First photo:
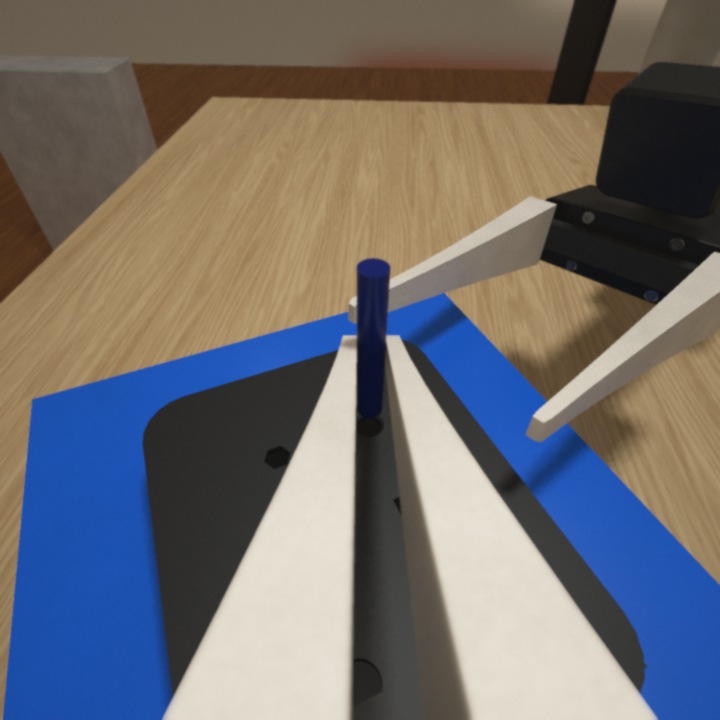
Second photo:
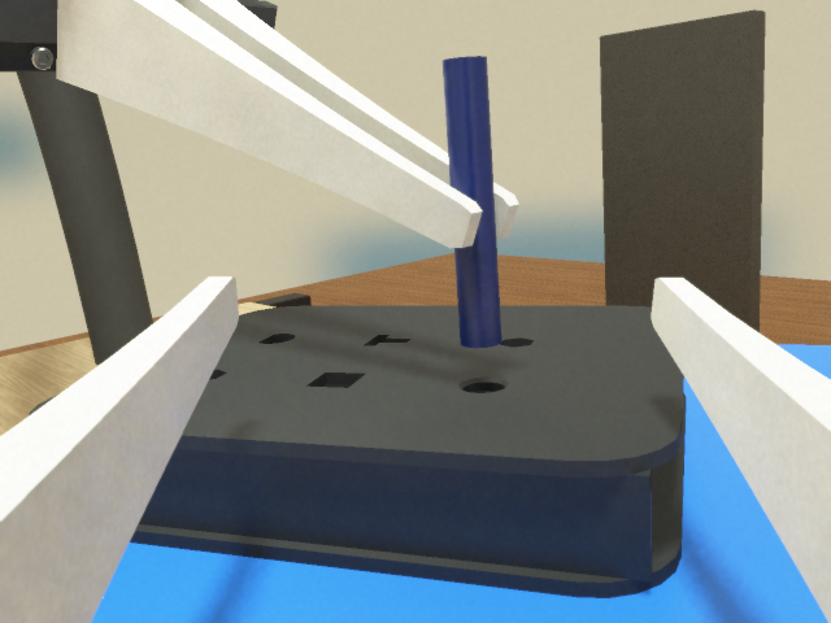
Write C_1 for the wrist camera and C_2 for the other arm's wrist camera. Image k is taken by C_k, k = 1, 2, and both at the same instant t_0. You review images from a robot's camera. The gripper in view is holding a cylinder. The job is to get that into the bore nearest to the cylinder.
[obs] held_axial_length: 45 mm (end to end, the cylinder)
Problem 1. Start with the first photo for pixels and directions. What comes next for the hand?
It's lined up and straight, so slide it straight in.

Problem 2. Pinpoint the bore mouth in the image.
(369, 424)

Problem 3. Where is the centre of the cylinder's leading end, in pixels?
(369, 408)

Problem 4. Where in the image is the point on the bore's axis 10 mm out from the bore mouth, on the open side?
(369, 401)

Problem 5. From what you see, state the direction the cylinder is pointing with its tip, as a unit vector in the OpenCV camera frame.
[0.01, 0.71, 0.70]

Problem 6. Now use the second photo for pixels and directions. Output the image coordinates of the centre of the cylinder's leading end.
(481, 342)

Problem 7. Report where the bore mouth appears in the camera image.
(483, 384)

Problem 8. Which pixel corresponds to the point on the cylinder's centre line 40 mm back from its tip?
(466, 90)

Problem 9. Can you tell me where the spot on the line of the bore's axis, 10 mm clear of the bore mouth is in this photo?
(480, 326)

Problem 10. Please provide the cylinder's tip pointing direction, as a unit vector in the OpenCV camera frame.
[0.07, 0.97, 0.21]

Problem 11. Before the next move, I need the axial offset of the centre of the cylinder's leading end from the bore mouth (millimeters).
7.3 mm

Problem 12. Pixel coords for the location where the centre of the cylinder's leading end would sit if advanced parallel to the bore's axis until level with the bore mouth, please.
(483, 384)

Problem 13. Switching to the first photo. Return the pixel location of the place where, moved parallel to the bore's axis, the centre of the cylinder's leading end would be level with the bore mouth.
(369, 424)

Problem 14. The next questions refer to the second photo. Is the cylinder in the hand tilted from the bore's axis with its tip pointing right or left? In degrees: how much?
0 degrees
